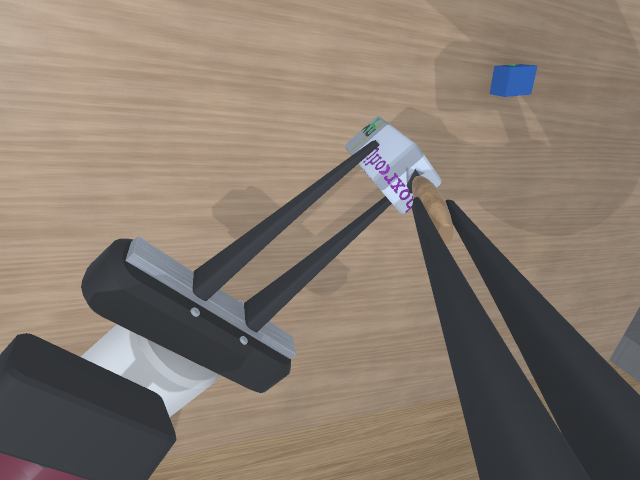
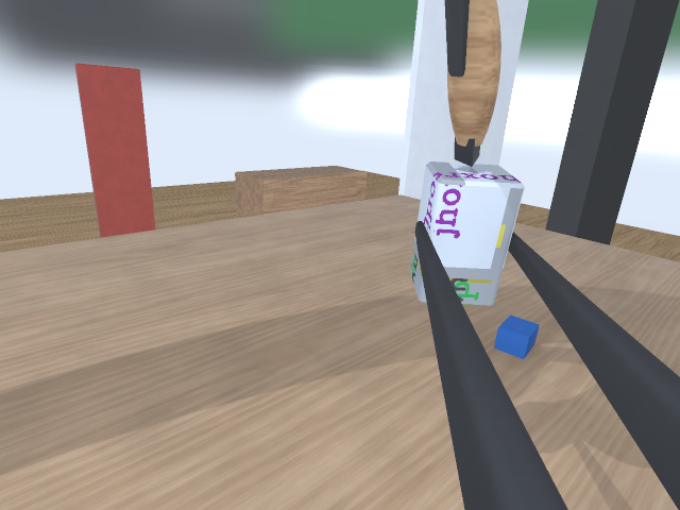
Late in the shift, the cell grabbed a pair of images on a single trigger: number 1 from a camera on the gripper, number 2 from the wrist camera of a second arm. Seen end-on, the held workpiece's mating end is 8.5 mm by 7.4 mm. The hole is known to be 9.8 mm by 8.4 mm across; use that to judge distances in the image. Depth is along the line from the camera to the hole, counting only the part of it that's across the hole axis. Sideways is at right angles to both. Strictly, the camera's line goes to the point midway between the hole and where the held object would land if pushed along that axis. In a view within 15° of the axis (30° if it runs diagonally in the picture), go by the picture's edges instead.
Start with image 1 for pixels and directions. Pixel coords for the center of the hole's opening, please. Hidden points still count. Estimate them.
(412, 176)
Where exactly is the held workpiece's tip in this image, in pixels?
(415, 178)
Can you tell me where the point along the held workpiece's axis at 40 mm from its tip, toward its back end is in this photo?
(438, 220)
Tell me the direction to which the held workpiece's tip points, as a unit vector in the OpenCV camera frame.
[0.01, -0.51, 0.86]
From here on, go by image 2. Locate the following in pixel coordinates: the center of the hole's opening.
(466, 169)
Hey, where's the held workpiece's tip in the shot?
(468, 161)
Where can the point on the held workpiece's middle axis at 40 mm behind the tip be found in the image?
(475, 27)
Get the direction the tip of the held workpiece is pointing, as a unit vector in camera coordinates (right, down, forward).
[0.13, 0.80, 0.59]
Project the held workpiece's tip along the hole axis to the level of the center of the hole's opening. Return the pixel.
(466, 169)
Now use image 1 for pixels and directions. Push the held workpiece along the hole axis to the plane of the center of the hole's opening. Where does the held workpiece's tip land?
(412, 176)
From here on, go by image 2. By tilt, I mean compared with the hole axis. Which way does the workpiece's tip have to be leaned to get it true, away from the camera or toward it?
Toward
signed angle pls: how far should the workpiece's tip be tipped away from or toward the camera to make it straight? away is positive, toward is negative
-12°
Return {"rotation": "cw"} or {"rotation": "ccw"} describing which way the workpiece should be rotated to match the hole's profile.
{"rotation": "ccw"}
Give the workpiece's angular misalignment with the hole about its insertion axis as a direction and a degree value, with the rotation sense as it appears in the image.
clockwise 31 deg
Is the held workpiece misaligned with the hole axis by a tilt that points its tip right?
Yes
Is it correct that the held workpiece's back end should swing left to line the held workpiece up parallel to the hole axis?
No
